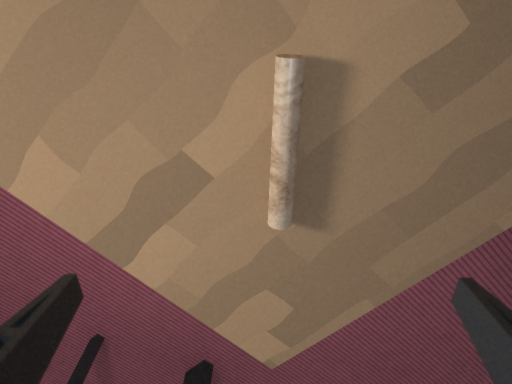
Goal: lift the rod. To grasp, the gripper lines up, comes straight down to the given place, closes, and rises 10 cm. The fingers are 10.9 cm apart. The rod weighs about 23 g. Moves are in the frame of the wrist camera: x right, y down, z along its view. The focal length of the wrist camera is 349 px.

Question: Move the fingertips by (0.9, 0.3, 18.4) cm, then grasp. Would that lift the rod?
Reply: No
